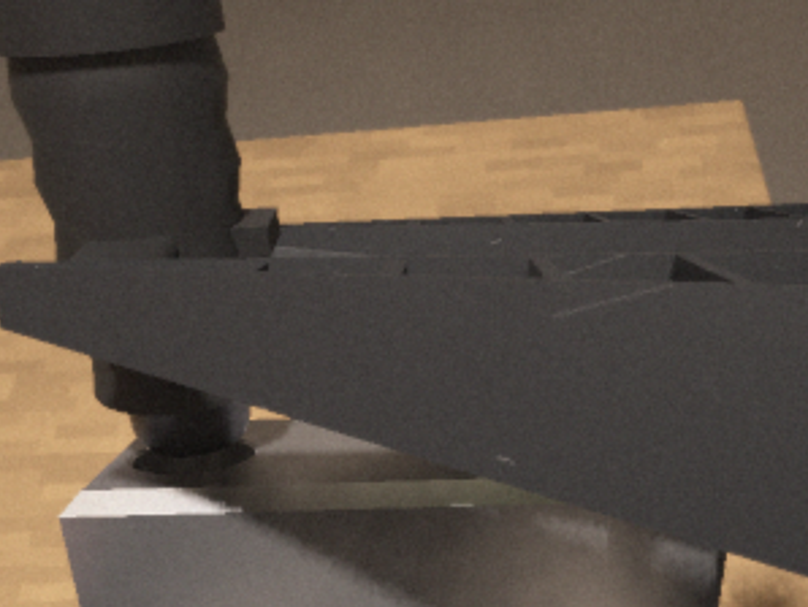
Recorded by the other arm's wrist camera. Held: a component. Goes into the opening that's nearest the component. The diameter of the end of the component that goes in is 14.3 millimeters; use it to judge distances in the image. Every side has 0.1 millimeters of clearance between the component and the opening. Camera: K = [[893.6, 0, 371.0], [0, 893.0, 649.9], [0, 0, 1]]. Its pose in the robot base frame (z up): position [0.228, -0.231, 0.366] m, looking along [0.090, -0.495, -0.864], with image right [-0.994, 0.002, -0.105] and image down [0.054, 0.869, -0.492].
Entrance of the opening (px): [193, 454]
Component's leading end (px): [195, 432]
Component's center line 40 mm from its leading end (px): [110, 37]
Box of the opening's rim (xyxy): [132, 437, 254, 473]
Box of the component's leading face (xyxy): [144, 410, 246, 457]
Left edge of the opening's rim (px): [132, 461]
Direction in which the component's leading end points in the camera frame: [0.07, 0.76, 0.64]
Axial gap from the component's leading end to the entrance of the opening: 2 mm
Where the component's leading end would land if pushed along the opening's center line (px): [197, 448]
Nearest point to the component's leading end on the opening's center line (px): [191, 438]
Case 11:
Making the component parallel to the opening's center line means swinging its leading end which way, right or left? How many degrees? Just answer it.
Left, 3 degrees
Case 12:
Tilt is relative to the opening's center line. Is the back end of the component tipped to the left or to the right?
left
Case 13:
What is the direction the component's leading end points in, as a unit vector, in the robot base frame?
[0.03, 0.35, -0.94]
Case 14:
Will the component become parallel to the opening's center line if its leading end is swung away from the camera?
No
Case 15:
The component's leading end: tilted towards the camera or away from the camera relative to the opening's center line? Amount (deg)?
Away, 10 degrees
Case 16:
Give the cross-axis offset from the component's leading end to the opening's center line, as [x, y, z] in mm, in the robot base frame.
[-0.1, 2.1, 1.3]
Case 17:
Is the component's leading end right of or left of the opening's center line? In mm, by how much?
Right, 1 mm
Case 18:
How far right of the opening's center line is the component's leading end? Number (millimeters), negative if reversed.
1
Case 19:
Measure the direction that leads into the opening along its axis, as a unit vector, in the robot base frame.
[0.04, 0.52, -0.85]
